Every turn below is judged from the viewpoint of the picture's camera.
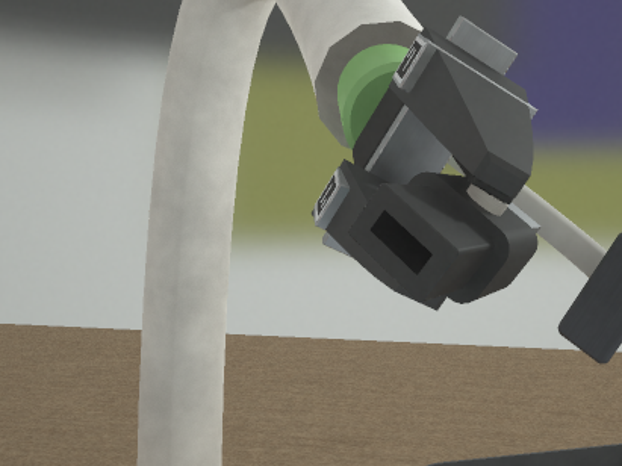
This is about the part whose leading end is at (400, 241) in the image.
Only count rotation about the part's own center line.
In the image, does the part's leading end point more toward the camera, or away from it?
Toward

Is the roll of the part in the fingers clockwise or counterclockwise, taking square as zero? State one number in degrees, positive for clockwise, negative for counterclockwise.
3.0
